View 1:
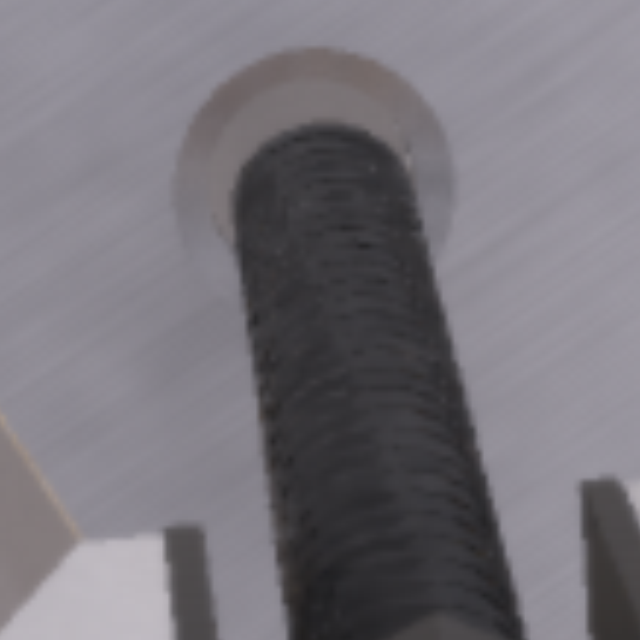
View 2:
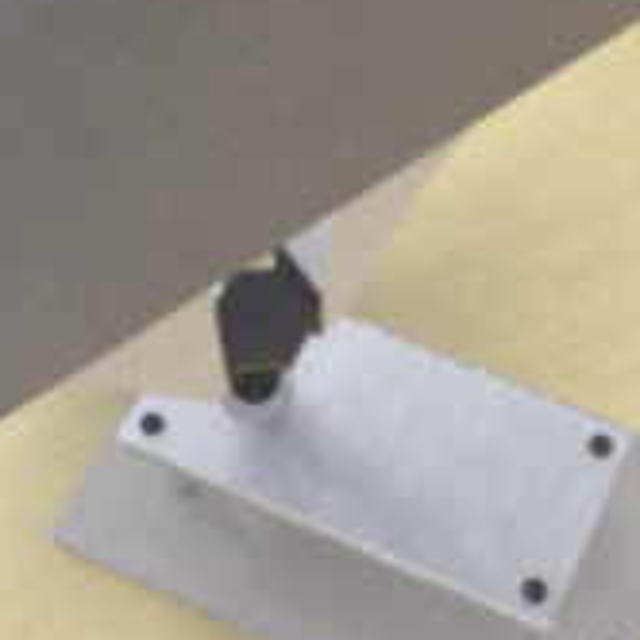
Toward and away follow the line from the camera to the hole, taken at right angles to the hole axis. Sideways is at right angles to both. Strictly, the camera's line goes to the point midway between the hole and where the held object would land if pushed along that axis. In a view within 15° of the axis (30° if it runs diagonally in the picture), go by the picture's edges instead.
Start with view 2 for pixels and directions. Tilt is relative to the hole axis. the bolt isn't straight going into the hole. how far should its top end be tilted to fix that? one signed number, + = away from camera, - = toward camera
+18°

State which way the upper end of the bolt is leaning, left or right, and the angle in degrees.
Right, 5 degrees

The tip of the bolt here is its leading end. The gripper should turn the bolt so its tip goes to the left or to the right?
So the tip goes to the right.

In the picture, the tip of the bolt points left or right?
left
